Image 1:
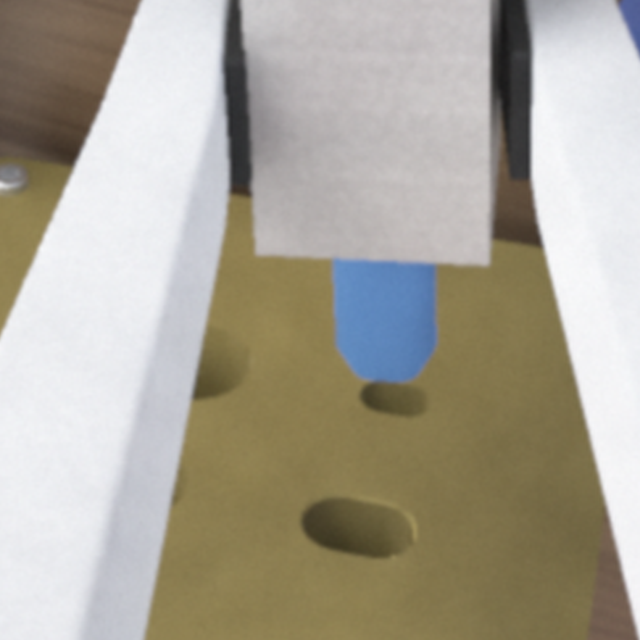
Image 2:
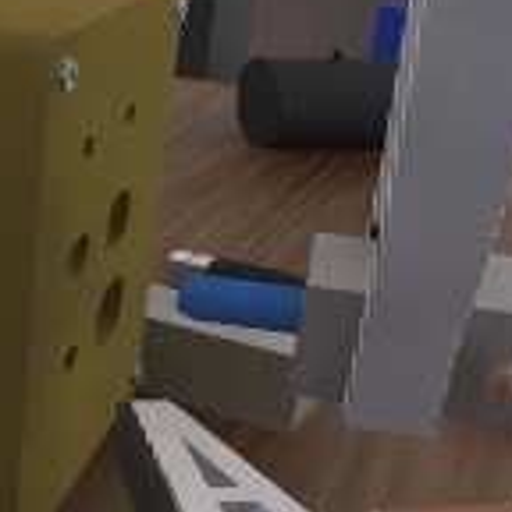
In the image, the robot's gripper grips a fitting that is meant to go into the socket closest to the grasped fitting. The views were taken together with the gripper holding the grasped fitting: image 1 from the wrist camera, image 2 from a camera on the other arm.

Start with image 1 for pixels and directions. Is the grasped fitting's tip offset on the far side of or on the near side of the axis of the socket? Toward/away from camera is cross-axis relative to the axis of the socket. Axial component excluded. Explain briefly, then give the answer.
Image 1: tip at (386, 367), socket at (358, 525)
Image 2: tip at (179, 294), socket at (78, 259)
Let g be the gap along the axis, d the offset away from image 1's camera, and s the offset to the right in image 1
s ≈ 1.4 mm
In image 1 it looks 14.1 mm out along the axis: 0.72 g + 0.69 d = 14.1
In image 2 it looks 2.8 mm across the axis (down is positive): 0.88 d + 0.48 s = 2.8
Solving: g = 17.3 mm, d = 2.4 mm
Answer: Far side
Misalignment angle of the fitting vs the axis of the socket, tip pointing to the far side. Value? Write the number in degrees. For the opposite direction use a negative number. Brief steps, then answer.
Tip at (386, 367)
30 mm back along its center line: (380, 88)
If it were straight, that would be at (410, 91)
The difference has a component of 1.5 px to the far side
At about 6.19 px/mm, that's 1.5 / 6.19 = 0.2 mm
Its tail end leans asin(0.2 / 30) = 0° that way
Answer: 0
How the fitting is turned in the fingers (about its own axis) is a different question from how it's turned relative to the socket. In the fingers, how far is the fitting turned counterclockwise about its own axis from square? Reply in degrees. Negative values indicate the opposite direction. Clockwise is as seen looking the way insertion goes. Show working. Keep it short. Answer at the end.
Across its tip, its midline runs from (353, 365) to (420, 368)
Square in the fingers, that would run from (352, 367) to (420, 366)
So it's rolled about 7° clockwise
Answer: -7
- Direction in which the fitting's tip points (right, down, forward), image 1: [0.02, 0.90, 0.43]
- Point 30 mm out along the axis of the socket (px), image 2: (264, 291)
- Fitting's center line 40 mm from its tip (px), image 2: (449, 332)
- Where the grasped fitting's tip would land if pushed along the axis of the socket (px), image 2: (75, 276)
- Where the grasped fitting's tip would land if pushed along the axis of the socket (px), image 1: (374, 508)
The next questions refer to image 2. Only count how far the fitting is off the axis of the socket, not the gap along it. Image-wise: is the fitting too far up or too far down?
Too far down
